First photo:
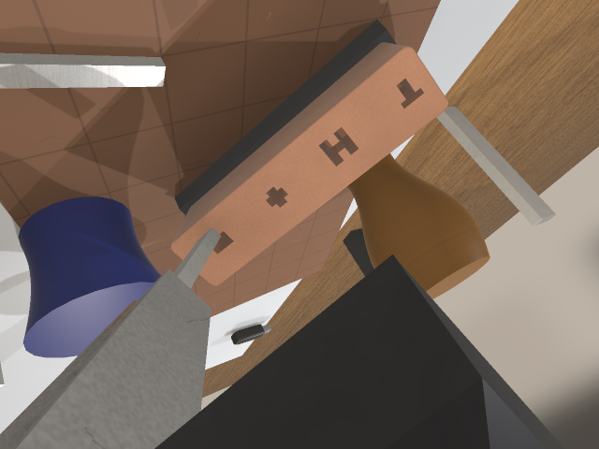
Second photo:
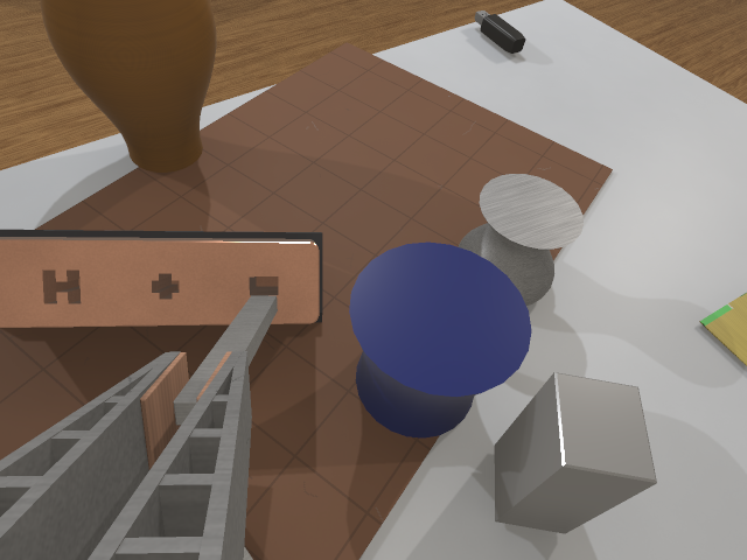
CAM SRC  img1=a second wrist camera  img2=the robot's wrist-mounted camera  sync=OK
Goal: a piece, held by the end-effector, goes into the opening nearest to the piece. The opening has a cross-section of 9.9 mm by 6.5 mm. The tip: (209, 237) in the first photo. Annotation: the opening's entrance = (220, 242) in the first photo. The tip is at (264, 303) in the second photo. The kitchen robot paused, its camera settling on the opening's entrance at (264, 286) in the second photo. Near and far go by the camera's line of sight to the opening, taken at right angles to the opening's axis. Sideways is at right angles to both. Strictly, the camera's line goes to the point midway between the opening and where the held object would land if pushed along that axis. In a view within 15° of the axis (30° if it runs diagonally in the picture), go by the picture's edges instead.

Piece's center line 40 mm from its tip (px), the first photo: (186, 272)
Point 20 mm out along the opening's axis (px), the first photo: (213, 267)
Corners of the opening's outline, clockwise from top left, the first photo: (207, 244), (223, 231), (233, 241), (217, 254)
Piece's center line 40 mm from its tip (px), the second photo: (236, 347)
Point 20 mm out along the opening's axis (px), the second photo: (259, 293)
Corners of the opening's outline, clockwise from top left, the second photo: (249, 276), (278, 276), (278, 295), (249, 295)
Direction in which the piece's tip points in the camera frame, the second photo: [-0.02, -0.26, 0.97]
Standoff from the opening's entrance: 3 mm
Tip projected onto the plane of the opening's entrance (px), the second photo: (265, 301)
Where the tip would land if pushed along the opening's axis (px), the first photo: (210, 234)

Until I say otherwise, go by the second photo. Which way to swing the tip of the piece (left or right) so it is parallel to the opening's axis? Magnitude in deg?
Left, 7°

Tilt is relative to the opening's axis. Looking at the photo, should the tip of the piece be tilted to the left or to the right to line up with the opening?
To the left.

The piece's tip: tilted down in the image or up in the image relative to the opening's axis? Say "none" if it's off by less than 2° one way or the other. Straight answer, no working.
Up

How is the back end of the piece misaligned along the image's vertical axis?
Tilted down

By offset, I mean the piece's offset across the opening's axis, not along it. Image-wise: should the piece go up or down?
Up

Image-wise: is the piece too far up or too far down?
Too far down

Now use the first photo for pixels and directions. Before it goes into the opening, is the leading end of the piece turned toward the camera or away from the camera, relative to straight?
away

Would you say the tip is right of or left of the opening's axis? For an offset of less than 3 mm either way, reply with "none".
Left

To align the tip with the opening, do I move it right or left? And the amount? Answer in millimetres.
Right, 5 mm

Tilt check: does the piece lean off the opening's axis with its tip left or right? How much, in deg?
Right, 5°

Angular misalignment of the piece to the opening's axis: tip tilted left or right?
Right
